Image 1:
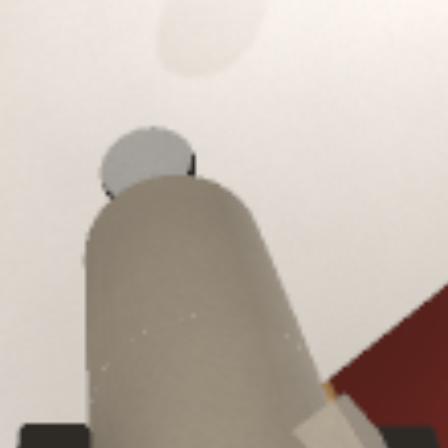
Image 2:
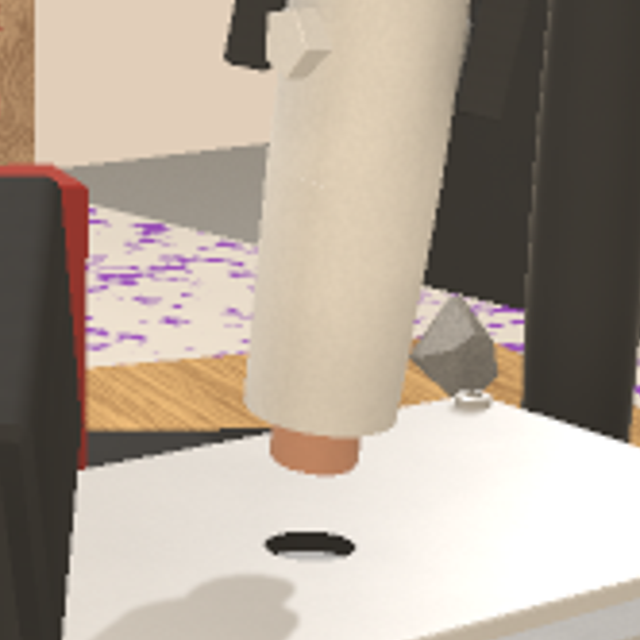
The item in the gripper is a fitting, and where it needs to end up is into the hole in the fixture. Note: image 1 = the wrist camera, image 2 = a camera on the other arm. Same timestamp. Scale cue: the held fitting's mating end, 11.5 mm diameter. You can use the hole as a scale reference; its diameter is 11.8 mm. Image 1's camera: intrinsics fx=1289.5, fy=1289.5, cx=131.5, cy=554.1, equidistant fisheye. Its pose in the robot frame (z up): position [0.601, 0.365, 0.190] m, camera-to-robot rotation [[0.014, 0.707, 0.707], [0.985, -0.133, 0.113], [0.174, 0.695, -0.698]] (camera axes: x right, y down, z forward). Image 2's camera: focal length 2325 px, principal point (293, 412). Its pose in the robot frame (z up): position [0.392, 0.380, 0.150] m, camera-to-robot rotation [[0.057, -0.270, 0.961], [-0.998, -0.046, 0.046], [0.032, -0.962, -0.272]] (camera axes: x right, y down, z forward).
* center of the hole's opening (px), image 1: (148, 170)
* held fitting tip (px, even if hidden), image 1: (167, 227)
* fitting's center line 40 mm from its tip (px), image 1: (209, 428)
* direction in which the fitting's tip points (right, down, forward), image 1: [-0.07, -0.66, 0.75]
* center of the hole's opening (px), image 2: (310, 545)
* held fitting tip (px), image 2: (313, 459)
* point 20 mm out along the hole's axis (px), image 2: (315, 396)
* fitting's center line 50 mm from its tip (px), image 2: (367, 76)
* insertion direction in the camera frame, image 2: [-0.03, 0.96, 0.27]
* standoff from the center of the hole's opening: 11.2 mm
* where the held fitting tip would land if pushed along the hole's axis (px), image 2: (310, 541)
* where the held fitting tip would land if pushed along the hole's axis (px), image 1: (149, 182)
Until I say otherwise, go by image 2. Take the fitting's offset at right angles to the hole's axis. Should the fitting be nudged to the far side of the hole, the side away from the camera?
No
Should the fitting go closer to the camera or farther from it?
Closer
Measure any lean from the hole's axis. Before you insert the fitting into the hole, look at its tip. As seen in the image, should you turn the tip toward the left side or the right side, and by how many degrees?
The right side, 6 degrees
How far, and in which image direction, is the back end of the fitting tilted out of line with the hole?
6° to the right
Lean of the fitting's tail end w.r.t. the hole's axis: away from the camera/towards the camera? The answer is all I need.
towards
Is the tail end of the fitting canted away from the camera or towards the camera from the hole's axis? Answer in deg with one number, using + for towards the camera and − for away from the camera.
4
